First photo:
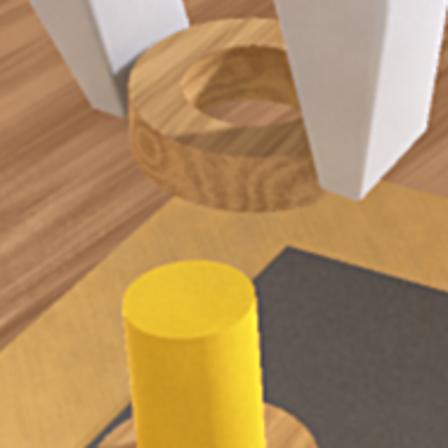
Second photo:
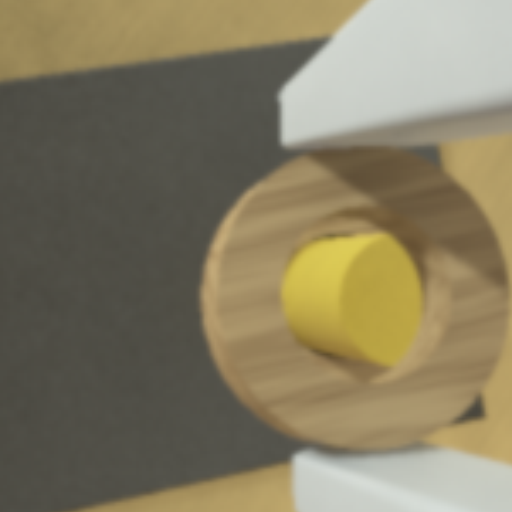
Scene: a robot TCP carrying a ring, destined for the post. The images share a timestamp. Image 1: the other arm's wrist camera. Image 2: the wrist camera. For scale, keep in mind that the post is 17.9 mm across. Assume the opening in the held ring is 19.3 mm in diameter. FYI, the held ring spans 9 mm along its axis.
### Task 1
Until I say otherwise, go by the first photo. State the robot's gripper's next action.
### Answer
Tilt the ring's rear end 4° left and 4° away from the camera, pivoting on its leading end. Shift the ring 10.3 mm left and 9.7 mm toward the camera. Then guide it straight on.
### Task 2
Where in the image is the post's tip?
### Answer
(188, 298)
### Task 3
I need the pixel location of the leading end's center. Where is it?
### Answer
(253, 139)
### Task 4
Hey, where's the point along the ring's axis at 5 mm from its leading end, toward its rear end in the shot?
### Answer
(254, 110)
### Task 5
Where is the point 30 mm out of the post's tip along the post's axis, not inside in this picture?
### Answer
(172, 110)
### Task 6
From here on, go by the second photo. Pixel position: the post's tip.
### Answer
(404, 299)
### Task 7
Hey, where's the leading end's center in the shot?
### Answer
(343, 300)
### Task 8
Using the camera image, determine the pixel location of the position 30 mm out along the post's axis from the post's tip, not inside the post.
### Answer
(498, 306)
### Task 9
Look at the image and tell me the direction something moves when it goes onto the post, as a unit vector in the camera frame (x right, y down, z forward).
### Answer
[-0.25, 0.04, 0.97]
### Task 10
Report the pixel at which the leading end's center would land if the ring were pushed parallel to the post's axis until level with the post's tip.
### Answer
(301, 297)
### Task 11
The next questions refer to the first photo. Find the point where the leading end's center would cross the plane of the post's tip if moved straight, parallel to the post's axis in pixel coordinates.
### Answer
(260, 251)
